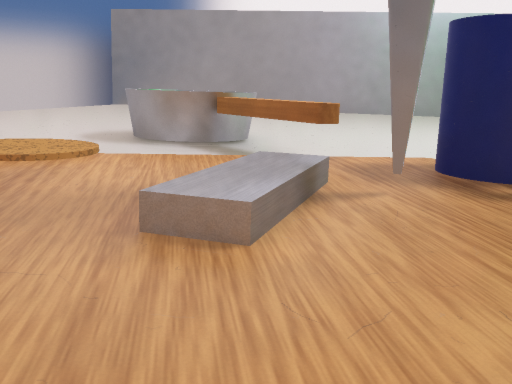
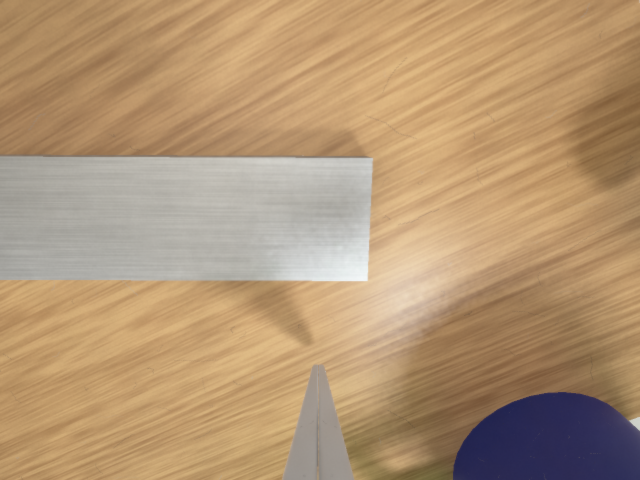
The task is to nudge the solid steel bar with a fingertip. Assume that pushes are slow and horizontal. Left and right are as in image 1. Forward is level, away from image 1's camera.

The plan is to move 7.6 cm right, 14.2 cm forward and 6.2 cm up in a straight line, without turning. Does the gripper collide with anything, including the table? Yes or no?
Yes
